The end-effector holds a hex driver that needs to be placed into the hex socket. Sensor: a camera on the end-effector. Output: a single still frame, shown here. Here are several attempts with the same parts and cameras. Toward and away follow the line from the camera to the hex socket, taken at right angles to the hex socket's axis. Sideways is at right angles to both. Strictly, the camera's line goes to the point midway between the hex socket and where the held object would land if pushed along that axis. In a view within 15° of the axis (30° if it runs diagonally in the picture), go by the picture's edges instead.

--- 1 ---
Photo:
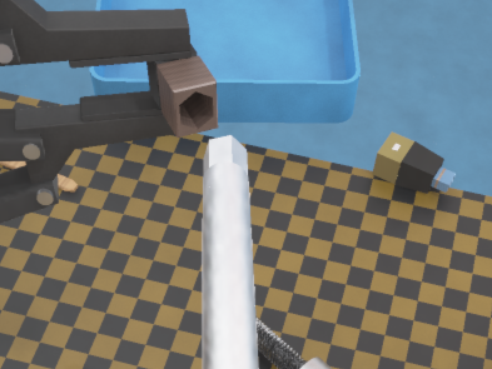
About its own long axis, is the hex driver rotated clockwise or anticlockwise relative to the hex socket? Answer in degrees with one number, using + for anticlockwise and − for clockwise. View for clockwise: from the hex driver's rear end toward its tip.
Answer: -18

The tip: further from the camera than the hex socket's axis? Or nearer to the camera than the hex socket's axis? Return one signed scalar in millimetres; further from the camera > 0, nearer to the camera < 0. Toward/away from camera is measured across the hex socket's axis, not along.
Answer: -9.1

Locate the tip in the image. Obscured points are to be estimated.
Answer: [224, 152]

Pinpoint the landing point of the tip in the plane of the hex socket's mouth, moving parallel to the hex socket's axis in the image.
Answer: [180, 81]

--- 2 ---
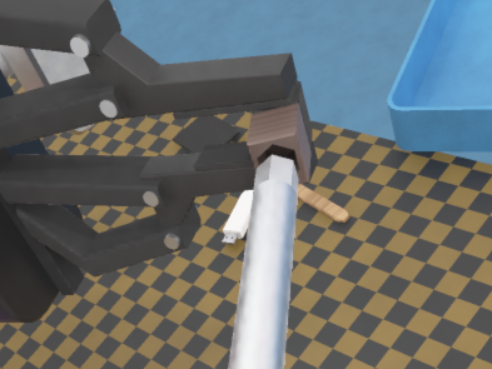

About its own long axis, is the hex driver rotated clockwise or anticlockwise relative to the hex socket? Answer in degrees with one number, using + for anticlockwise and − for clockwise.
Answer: 0

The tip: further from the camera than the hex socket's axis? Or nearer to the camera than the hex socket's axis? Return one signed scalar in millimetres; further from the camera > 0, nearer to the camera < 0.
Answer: -0.1

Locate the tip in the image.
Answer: [277, 172]

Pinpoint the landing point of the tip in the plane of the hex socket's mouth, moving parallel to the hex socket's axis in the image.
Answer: [278, 163]

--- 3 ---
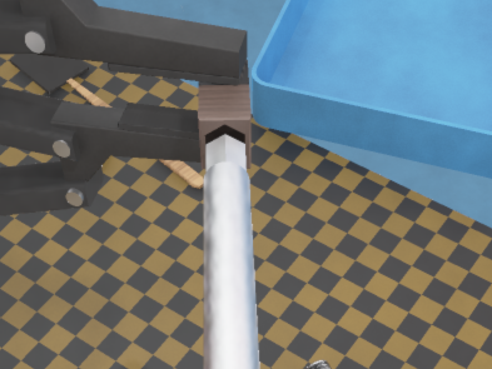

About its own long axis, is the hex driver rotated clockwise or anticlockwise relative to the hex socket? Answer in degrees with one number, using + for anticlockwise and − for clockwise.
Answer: 0

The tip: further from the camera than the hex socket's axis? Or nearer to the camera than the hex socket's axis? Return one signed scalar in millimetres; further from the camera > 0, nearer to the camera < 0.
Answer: 0.0

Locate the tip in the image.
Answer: [225, 152]

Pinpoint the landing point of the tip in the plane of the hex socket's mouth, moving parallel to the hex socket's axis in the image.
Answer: [225, 145]

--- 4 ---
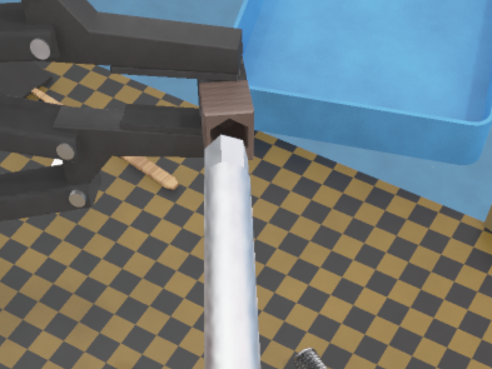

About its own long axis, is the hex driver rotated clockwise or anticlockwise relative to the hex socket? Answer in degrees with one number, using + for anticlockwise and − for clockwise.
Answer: 13

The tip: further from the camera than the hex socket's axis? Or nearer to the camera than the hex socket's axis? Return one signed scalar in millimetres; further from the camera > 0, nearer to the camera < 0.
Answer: -4.1

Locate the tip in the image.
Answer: [226, 152]

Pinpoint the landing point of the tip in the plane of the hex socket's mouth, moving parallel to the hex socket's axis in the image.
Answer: [221, 123]

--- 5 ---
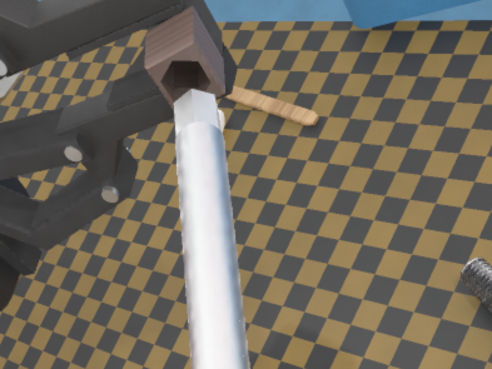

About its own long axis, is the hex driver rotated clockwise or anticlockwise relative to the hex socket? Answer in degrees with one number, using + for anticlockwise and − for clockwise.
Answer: -18

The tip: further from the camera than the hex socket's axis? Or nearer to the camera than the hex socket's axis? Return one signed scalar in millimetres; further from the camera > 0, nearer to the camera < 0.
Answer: 3.2

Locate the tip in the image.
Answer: [196, 106]

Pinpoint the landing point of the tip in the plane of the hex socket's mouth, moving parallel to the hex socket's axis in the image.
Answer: [196, 97]

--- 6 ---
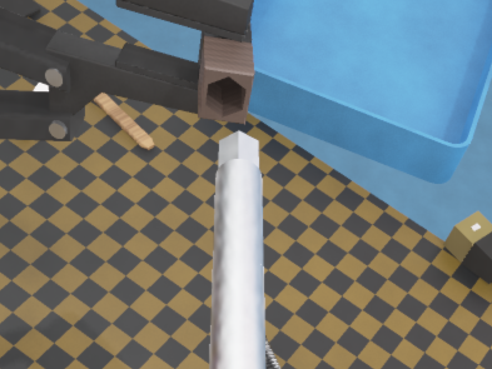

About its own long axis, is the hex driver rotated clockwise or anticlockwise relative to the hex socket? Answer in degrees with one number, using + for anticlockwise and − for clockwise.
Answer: 10

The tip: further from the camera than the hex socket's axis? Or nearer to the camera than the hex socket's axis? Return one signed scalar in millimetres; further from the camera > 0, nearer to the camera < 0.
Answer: 0.5

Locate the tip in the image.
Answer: [238, 149]

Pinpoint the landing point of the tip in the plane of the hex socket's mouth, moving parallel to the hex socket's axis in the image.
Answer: [236, 98]

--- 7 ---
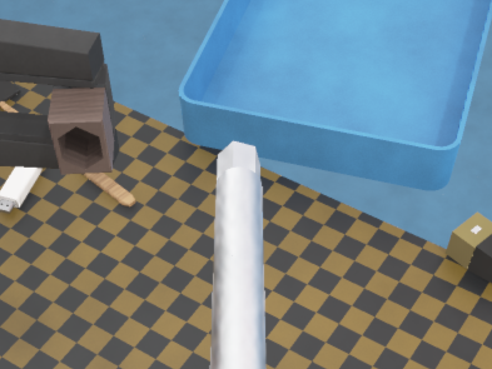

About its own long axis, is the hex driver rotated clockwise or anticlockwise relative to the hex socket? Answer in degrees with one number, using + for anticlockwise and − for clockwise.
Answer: 14

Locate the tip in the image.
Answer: [239, 158]

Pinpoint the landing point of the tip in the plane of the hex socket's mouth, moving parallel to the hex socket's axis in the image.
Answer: [238, 156]

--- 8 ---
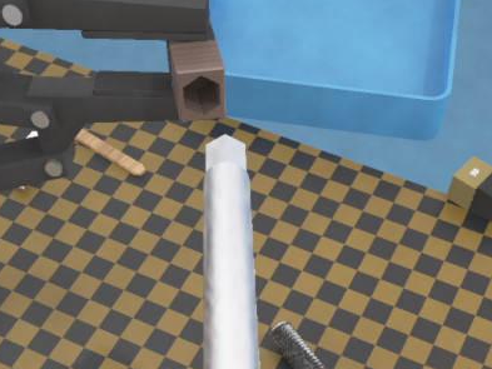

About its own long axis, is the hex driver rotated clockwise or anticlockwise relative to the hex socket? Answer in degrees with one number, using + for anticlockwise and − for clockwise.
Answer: 0

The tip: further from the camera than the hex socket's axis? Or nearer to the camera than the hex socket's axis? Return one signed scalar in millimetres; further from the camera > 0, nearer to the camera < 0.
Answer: -1.1

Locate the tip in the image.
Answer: [225, 152]

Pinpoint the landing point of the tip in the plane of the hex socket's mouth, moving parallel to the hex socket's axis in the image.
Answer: [208, 89]
